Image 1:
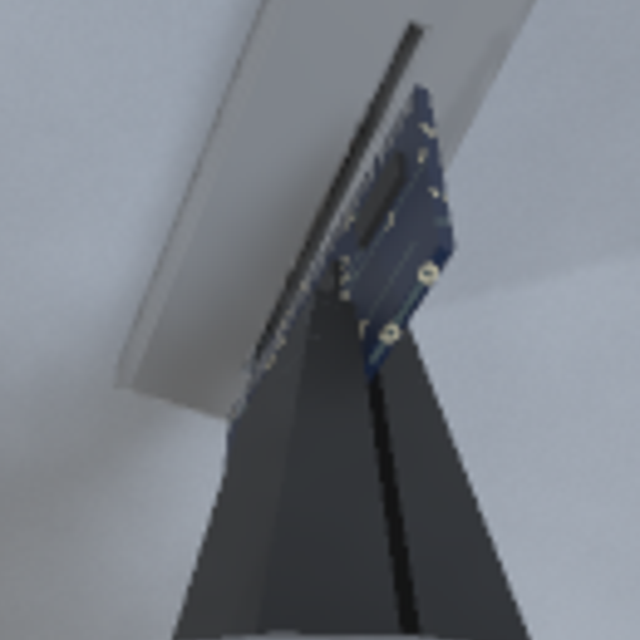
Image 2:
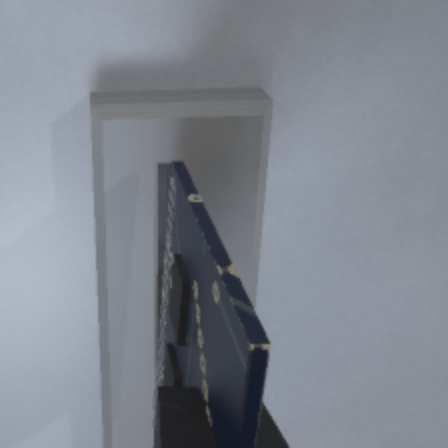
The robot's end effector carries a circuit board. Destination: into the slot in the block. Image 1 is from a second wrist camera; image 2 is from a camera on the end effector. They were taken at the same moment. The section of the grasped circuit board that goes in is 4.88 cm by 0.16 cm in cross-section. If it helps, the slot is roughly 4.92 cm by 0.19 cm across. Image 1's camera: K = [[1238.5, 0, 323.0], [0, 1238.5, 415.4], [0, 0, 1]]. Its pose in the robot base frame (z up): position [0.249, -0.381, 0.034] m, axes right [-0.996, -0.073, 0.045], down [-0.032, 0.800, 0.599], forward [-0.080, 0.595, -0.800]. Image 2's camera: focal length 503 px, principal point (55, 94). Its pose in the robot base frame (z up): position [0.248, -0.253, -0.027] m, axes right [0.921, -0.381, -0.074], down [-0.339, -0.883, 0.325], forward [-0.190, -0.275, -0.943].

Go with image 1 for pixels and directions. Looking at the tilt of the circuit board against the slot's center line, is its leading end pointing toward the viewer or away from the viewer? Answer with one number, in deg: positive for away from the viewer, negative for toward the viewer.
0

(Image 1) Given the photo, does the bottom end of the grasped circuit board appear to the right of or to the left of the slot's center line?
left

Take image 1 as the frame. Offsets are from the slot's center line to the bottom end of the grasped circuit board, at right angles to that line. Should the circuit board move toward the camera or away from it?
toward

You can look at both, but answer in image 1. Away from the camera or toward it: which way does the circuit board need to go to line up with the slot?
toward

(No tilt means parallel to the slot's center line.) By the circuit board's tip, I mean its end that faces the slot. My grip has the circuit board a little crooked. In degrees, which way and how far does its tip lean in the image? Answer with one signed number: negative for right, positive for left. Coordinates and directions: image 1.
-3°

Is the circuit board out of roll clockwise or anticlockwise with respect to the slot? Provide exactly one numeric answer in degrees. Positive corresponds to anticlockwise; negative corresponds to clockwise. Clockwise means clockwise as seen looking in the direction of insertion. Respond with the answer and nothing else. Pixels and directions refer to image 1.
-3

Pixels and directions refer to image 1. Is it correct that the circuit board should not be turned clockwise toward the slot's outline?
Yes
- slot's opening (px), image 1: (327, 218)
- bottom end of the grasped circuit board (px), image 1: (320, 266)
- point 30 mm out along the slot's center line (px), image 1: (341, 360)
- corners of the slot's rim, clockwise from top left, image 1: (408, 26), (425, 33), (258, 377), (244, 373)
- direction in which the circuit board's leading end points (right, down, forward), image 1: [0.00, -0.61, 0.79]
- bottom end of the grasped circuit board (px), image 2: (166, 304)
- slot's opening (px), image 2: (163, 297)
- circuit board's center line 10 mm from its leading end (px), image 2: (178, 355)
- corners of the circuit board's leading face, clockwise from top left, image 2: (170, 163), (182, 163), (162, 422), (153, 422)
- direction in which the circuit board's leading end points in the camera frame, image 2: [0.04, -0.30, 0.95]
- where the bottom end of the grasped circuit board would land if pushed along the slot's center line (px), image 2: (161, 280)
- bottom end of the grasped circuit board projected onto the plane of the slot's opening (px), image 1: (318, 242)
